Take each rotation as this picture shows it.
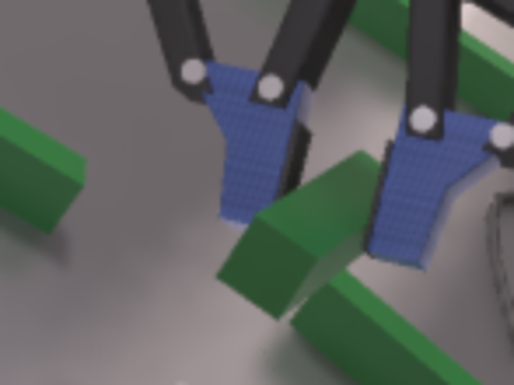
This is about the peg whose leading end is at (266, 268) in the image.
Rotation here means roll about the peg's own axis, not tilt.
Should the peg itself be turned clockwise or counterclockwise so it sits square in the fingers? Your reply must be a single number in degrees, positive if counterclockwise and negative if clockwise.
+23

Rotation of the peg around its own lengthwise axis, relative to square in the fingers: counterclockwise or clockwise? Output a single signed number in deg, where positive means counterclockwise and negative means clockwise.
-23
